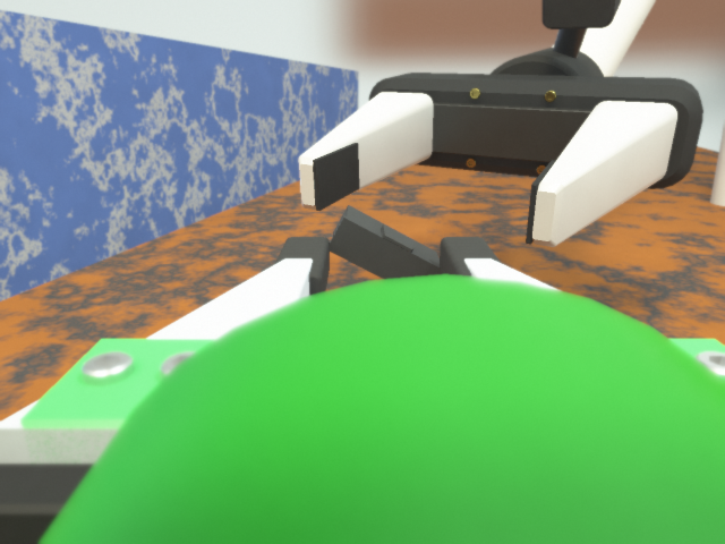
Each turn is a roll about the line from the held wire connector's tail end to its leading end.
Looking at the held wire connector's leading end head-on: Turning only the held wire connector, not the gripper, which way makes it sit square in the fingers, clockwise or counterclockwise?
clockwise
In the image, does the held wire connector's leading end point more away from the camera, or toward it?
away
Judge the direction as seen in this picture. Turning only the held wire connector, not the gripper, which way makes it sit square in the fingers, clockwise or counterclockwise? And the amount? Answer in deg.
29 deg counterclockwise
